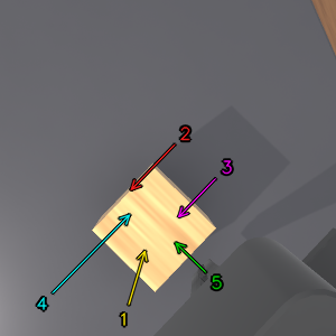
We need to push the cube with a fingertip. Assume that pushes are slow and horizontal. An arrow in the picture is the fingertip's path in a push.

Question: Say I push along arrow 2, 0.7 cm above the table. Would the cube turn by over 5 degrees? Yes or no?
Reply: Yes
